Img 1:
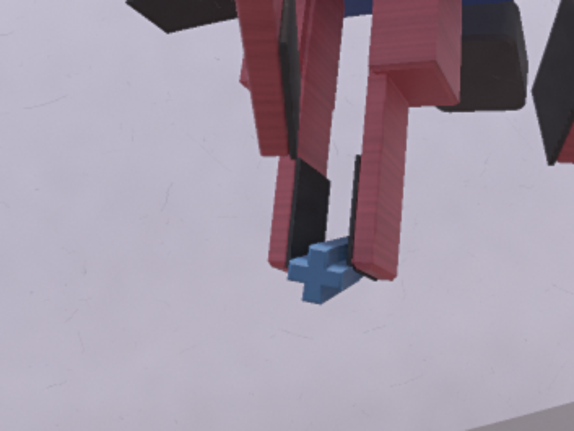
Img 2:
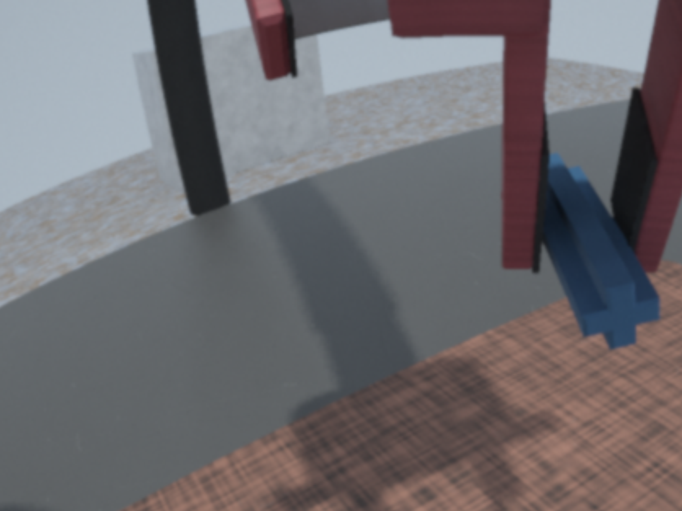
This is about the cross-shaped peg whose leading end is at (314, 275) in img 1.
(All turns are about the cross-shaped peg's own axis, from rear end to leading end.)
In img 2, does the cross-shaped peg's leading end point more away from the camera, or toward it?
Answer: Away
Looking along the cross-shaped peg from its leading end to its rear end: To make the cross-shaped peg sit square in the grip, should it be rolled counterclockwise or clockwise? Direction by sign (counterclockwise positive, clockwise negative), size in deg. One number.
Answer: +10
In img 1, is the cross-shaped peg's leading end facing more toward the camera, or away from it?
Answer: Toward
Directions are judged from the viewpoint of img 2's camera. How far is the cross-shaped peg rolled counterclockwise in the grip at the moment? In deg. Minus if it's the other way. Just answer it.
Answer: +10
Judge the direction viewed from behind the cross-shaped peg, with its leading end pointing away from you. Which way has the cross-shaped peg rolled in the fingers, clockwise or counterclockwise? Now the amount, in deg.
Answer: Counterclockwise, 10°
